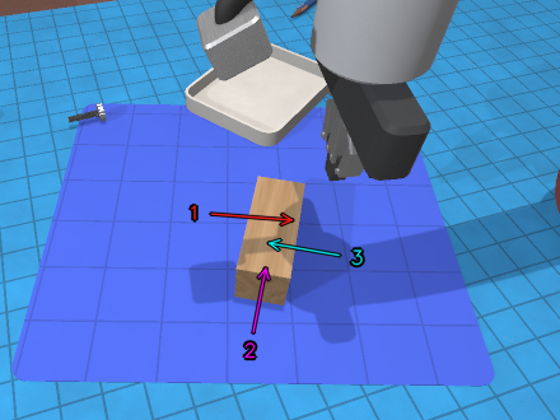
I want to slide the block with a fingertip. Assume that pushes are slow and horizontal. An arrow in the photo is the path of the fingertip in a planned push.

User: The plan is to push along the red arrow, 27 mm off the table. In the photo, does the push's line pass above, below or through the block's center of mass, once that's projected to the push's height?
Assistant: Above it

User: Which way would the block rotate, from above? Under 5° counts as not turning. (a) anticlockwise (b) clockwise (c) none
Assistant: b
